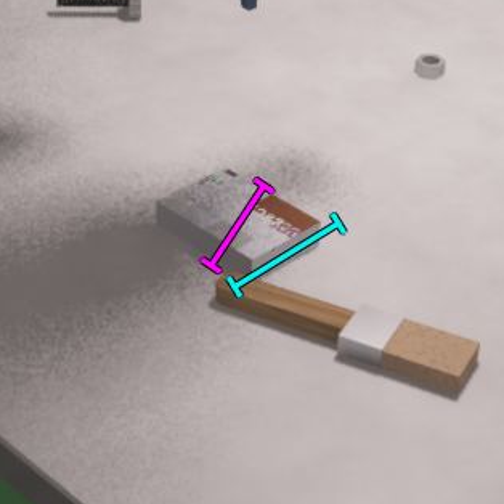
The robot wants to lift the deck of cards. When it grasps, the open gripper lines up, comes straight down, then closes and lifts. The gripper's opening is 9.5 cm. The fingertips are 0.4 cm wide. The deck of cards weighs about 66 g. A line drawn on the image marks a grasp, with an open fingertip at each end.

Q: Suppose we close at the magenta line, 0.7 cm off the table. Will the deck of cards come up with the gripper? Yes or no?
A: Yes
